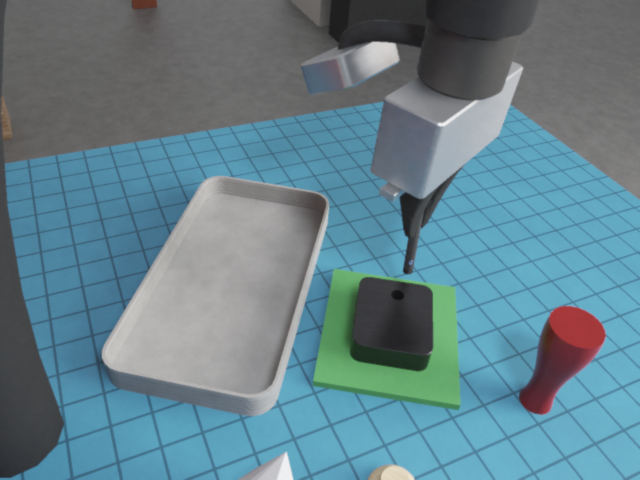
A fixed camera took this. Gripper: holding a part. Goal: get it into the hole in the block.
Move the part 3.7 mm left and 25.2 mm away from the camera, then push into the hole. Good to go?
Not yet. That move goes the wrong way. Tilt the part's tail end 3 deg right, pivoting on its leading end. Shift the part 3.7 mm left and 25.2 mm towards the camera. Then guide it straight in.
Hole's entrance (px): (397,295)
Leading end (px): (407,272)
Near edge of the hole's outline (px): (396,299)
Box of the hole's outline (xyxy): [390, 290, 404, 300]
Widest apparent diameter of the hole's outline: 14 px
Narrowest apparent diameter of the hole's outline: 10 px
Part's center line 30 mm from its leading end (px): (412,245)
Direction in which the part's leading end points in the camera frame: [-0.03, 0.77, 0.63]
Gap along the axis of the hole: 4.2 mm
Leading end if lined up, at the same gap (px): (398,291)
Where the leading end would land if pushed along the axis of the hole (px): (406,275)
